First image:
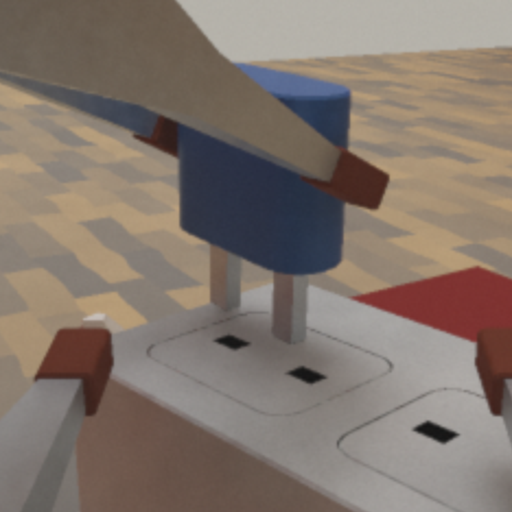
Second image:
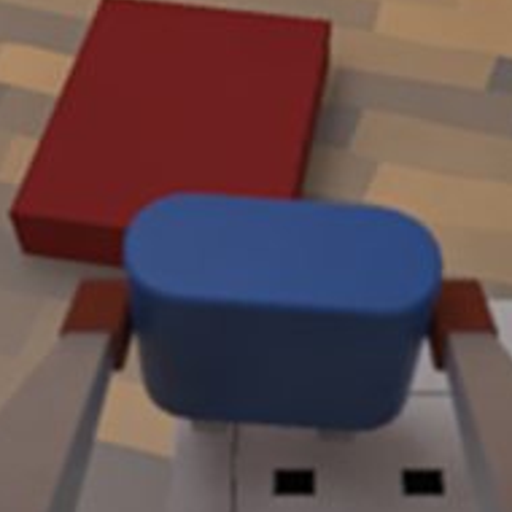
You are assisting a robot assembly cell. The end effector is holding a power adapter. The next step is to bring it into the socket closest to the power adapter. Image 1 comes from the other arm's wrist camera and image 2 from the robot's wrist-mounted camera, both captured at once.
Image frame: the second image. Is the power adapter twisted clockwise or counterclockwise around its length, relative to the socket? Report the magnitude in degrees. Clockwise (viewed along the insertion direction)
3.4° clockwise
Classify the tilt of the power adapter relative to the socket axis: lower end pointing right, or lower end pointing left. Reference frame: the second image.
Left
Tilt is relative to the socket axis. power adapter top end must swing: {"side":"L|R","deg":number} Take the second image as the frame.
{"side":"L","deg":2.3}
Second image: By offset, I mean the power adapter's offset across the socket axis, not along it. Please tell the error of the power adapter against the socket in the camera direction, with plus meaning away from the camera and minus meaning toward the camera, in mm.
+9 mm
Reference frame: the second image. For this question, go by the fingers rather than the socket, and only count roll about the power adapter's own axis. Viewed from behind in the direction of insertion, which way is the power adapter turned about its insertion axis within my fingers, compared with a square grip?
Clockwise
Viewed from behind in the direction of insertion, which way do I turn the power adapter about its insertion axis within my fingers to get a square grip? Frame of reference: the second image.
Anticlockwise
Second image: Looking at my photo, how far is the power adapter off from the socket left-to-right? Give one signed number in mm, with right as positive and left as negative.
-15 mm
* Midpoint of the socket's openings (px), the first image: [267, 358]
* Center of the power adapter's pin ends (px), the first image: [255, 321]
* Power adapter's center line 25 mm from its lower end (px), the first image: [258, 212]
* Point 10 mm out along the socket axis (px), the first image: [267, 311]
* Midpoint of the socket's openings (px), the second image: [358, 482]
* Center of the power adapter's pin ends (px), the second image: [272, 426]
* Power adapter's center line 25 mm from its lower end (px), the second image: [277, 355]
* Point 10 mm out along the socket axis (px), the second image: [361, 457]
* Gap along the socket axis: 1 mm
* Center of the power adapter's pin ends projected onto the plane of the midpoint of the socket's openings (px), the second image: [273, 428]
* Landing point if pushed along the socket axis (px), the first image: [255, 324]
